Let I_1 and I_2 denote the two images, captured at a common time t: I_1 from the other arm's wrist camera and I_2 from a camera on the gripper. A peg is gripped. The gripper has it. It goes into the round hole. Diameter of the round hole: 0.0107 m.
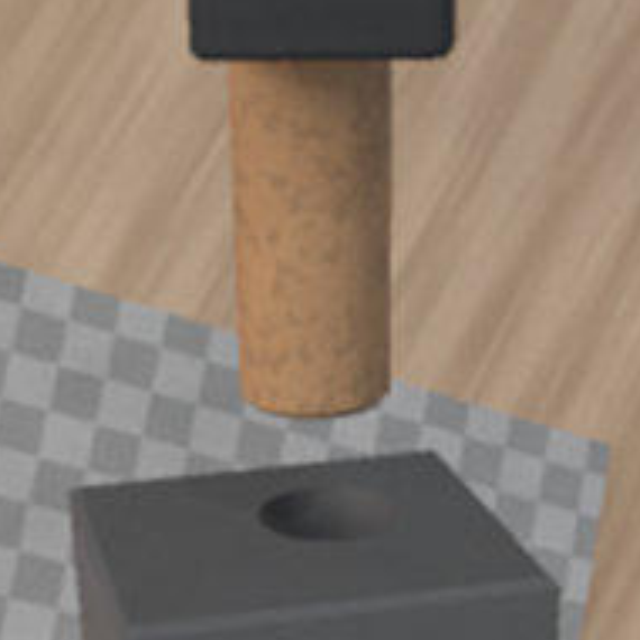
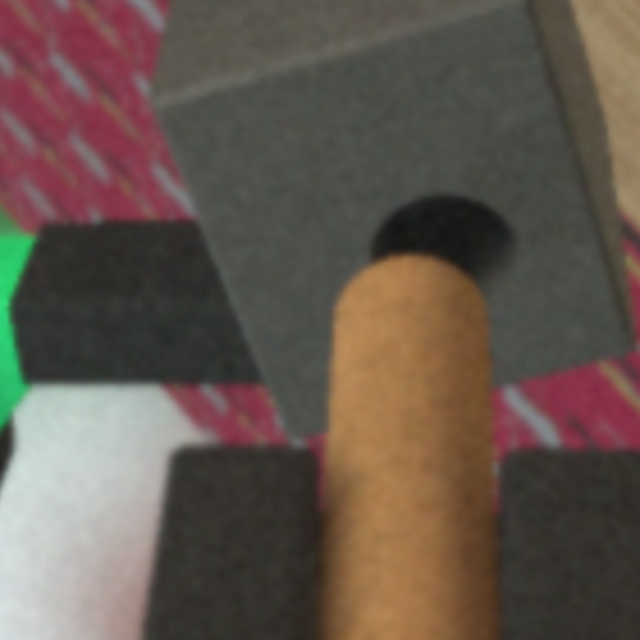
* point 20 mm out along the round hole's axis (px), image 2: (446, 414)
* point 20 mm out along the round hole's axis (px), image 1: (326, 233)
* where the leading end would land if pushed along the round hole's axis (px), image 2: (412, 251)
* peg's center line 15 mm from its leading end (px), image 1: (311, 173)
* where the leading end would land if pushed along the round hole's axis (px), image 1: (318, 524)
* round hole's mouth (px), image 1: (330, 512)

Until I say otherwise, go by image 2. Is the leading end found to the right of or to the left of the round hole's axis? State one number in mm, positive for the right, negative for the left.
-2.3
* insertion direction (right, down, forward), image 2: [0.02, -0.57, 0.82]
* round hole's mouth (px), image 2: (444, 261)

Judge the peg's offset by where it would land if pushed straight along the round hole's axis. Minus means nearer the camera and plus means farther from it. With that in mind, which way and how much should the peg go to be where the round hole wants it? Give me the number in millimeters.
+0.8 mm

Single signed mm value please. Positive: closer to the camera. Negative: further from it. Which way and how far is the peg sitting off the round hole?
0.8
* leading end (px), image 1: (315, 398)
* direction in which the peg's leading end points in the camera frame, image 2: [0.02, -0.57, 0.82]
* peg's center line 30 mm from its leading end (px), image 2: (409, 587)
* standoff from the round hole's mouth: 9.3 mm
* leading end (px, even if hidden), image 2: (411, 318)

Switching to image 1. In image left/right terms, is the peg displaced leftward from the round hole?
Yes
